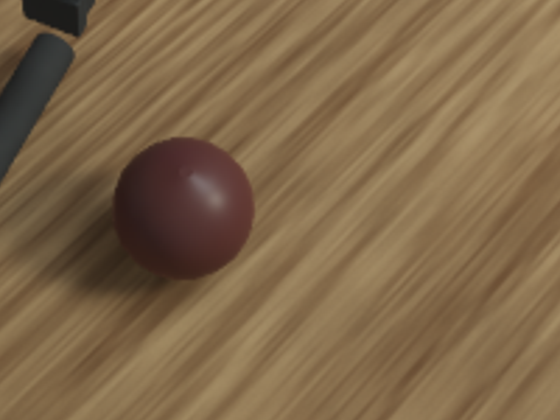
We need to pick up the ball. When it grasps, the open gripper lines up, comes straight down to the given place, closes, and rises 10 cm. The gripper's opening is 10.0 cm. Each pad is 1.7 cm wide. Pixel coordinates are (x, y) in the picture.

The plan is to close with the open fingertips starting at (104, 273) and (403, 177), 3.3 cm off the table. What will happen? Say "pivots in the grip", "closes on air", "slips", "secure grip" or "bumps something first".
slips
